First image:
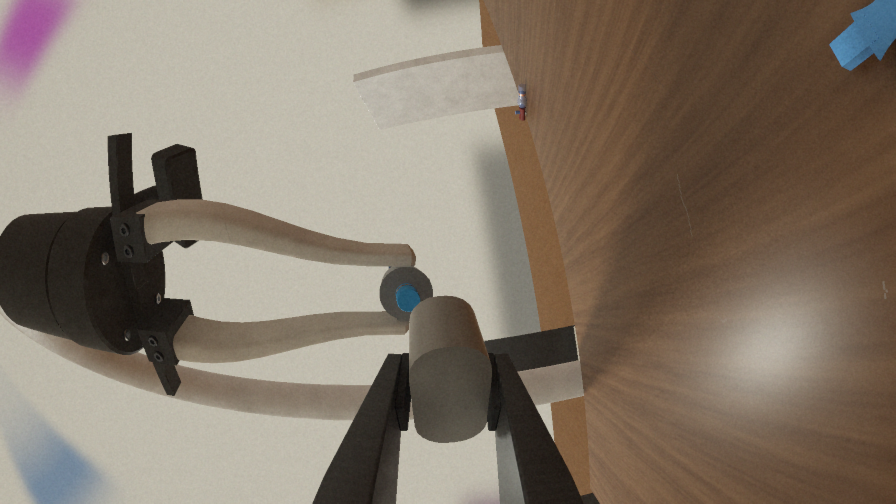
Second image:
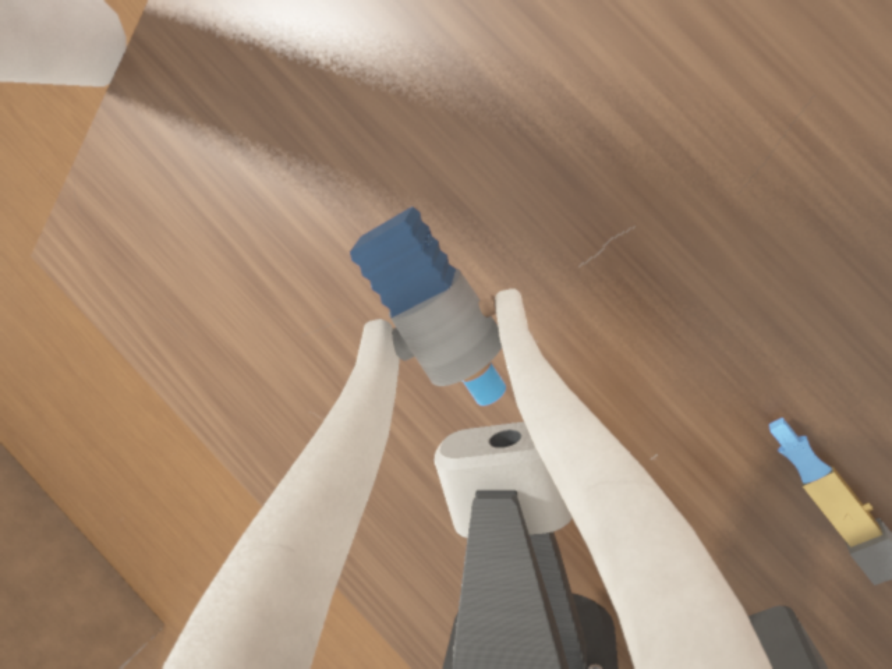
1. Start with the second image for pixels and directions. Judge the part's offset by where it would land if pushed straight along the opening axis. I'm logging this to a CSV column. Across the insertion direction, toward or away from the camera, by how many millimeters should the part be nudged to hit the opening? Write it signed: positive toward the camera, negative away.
-9.6
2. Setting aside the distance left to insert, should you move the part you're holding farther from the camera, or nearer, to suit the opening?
Farther
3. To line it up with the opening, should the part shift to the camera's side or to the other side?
the other side
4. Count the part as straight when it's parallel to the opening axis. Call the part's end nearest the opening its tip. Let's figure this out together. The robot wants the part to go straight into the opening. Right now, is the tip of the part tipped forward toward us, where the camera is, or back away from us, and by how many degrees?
Back away from us, 3 degrees.
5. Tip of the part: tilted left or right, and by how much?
Right by 17°
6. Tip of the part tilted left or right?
Right
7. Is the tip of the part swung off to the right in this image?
Yes.
